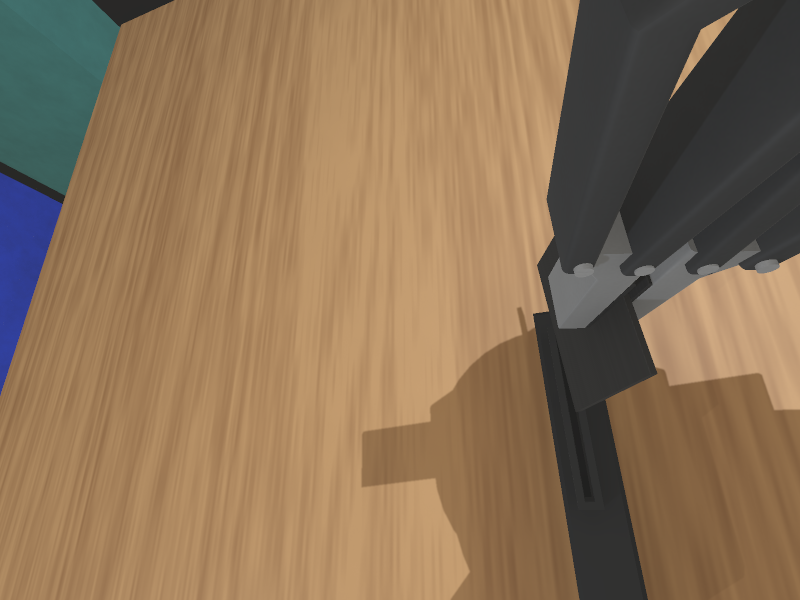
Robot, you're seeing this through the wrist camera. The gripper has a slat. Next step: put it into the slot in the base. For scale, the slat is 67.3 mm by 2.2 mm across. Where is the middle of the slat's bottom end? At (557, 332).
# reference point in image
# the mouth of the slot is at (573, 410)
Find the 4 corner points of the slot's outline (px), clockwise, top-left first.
(554, 331), (562, 330), (594, 501), (585, 501)
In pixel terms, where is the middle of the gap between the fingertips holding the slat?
(587, 300)
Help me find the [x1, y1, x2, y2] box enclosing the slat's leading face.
[537, 266, 580, 410]
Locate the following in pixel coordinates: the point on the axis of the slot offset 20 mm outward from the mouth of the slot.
(574, 405)
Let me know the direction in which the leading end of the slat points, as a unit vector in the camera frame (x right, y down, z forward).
[0.00, 0.43, 0.90]
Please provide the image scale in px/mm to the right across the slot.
2.6
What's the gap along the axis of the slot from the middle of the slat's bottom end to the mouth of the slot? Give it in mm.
Hard to tell from nearly end-on: about 0 to 11 mm. A look from the side would help.
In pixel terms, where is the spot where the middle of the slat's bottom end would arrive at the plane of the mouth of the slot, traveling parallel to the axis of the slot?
(557, 336)
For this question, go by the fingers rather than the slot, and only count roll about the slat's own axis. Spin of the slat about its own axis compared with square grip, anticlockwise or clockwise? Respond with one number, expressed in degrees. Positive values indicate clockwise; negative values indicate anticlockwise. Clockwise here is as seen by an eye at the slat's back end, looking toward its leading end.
-3.6
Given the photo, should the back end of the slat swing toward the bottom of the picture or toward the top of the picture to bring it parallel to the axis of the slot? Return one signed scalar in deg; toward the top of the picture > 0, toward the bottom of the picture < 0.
-4.9
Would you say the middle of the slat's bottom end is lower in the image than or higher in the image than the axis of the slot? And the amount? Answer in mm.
higher, 32.1 mm
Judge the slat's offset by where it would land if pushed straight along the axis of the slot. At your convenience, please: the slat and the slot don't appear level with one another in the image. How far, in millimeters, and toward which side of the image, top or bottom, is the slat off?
Toward the top, 32.1 mm
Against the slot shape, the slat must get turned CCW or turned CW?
CW
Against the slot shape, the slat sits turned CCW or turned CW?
CCW
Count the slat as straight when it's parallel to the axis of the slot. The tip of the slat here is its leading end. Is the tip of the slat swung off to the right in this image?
No.
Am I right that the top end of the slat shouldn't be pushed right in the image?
Yes
